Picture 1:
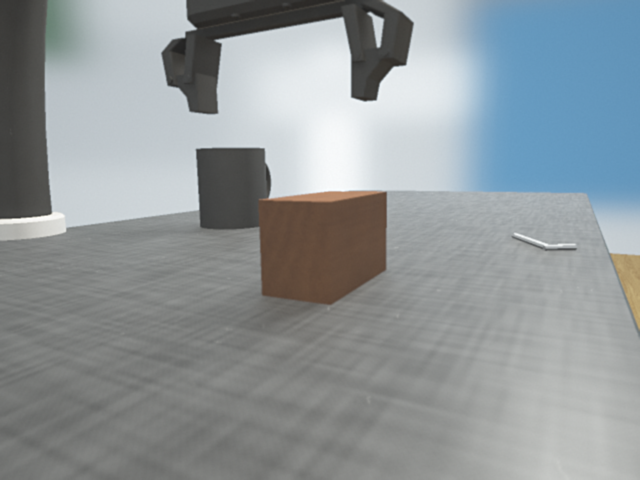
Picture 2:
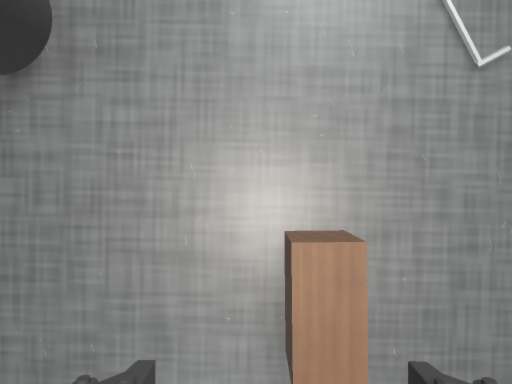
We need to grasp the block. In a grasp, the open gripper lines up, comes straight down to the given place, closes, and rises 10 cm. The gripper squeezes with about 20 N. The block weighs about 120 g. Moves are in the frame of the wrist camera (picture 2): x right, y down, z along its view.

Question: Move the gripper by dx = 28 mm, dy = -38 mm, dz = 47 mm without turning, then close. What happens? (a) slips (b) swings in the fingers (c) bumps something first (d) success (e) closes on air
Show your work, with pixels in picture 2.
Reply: Open fingertips: (231, 267) and (422, 267)
Their height above the table: 58 mm
Way in: clear.
Between the pads: nothing. They close 5 mm short of it.
Answer: e
